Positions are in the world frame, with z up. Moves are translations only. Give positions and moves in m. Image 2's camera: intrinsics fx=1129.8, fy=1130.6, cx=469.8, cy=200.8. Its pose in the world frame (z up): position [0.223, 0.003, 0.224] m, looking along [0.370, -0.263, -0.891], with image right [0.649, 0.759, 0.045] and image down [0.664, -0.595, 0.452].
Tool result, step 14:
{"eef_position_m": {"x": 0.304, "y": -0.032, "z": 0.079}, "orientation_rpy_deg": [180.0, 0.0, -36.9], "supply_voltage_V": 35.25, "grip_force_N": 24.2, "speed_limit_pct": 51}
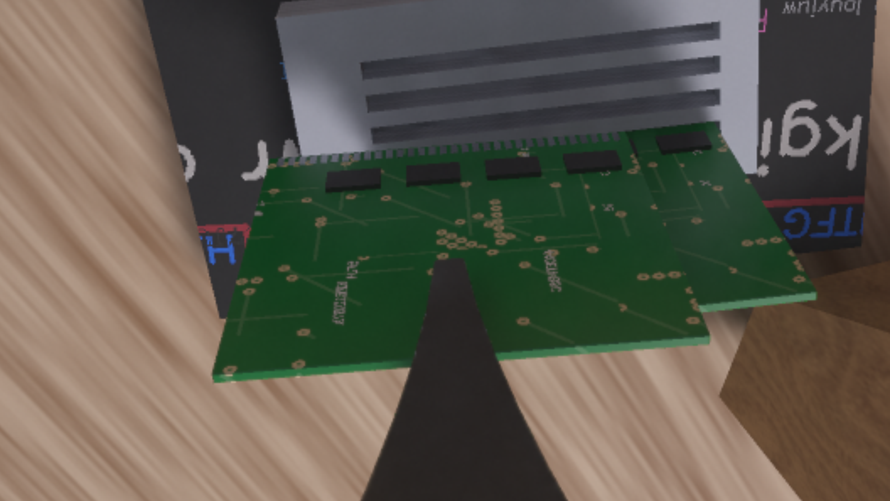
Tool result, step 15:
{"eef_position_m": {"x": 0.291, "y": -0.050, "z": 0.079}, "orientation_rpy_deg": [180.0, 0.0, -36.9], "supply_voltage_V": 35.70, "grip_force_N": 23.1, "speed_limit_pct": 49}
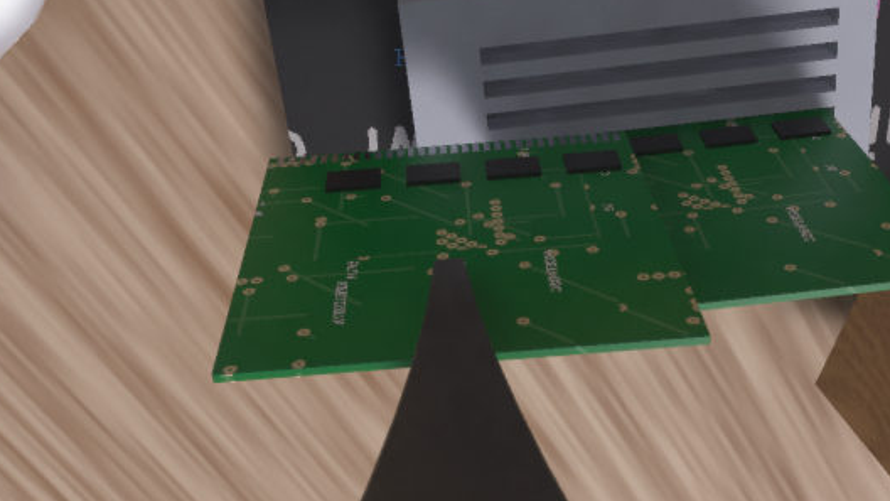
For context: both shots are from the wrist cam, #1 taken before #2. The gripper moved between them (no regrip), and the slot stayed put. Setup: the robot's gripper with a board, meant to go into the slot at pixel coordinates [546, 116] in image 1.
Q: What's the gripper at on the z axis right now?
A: 0.079

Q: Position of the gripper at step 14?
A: {"x": 0.304, "y": -0.032, "z": 0.079}

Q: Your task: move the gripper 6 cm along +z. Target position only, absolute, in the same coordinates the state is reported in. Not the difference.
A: {"x": 0.291, "y": -0.050, "z": 0.139}
